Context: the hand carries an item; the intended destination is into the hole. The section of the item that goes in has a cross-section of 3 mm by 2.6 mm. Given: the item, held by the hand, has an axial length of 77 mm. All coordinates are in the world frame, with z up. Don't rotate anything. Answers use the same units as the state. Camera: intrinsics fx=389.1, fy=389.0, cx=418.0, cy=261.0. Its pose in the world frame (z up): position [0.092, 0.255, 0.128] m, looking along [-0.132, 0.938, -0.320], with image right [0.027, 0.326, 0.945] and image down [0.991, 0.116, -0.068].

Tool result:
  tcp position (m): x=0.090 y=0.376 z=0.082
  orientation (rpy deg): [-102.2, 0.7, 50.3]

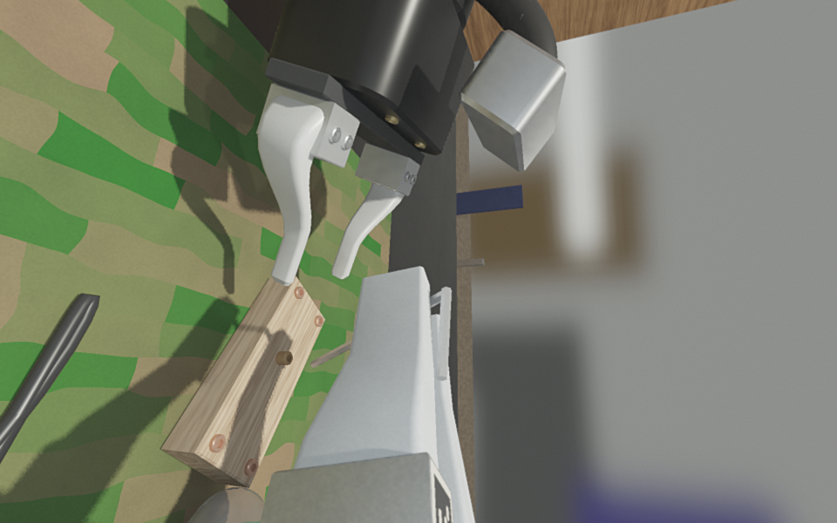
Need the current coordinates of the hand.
x=0.090 y=0.376 z=0.082
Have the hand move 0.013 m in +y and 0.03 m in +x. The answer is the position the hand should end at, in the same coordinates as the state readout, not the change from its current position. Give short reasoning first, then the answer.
Now at x=0.090 y=0.376 z=0.082
Move by x=0.030 y=0.013 z=0.000
x: 0.090 + 0.030 = 0.120
y: 0.376 + 0.013 = 0.389
z: 0.082 + 0.000 = 0.082
Answer: x=0.120 y=0.389 z=0.082
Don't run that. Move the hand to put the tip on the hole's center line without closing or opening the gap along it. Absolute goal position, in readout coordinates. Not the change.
x=0.088 y=0.377 z=0.082
